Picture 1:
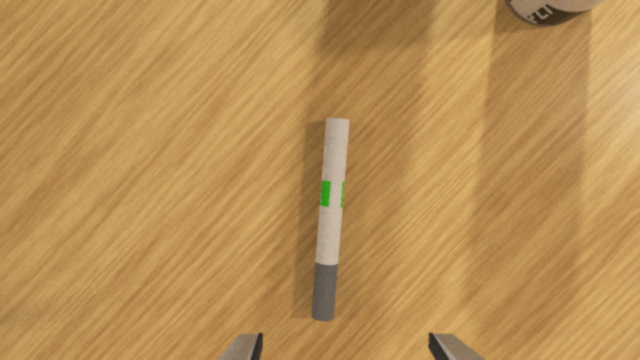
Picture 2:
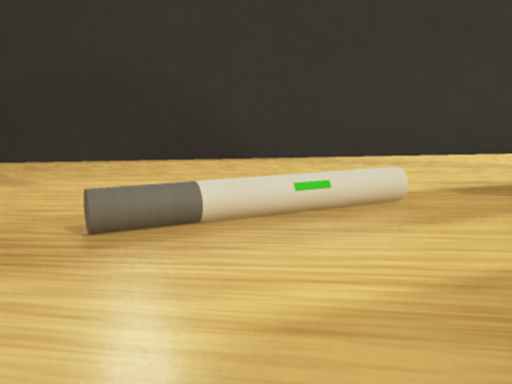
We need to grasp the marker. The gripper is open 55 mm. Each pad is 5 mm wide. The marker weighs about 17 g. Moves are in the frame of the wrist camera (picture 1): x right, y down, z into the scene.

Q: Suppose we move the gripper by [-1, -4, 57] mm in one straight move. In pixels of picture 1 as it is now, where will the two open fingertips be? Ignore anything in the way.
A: [279, 283] and [394, 283]

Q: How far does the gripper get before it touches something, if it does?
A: All the way

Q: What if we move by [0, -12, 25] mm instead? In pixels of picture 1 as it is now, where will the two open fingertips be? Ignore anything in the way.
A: [272, 283] and [410, 283]
